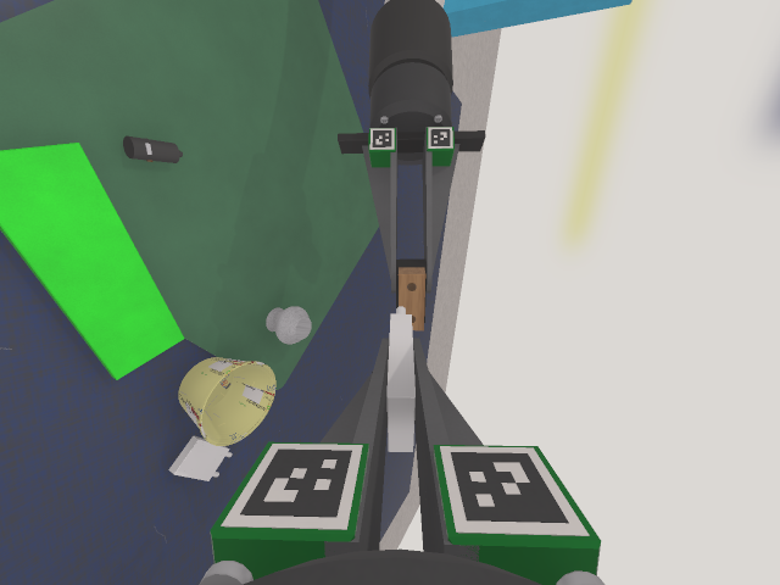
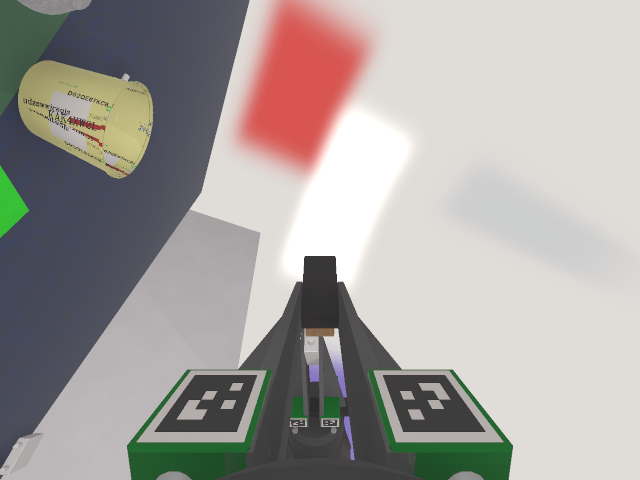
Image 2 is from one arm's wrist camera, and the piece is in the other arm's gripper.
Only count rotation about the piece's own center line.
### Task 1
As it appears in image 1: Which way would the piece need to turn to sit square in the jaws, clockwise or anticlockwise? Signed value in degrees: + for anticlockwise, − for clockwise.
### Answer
0
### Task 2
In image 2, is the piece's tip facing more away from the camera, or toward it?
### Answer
Toward
